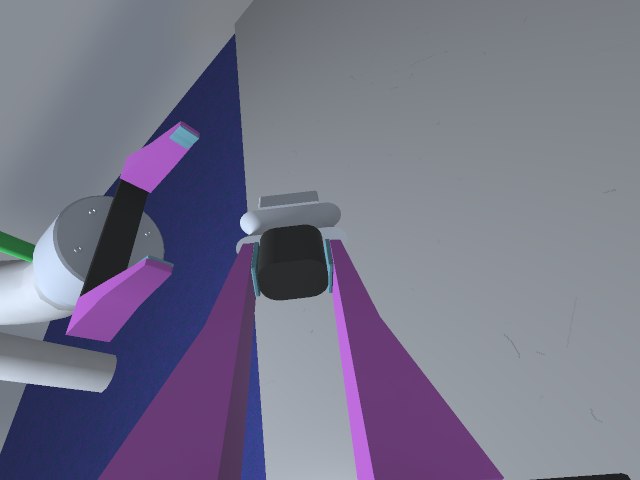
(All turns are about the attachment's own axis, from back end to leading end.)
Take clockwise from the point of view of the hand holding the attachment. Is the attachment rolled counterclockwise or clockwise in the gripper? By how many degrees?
Counterclockwise, 4°

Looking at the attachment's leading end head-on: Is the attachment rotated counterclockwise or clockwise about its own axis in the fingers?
Clockwise
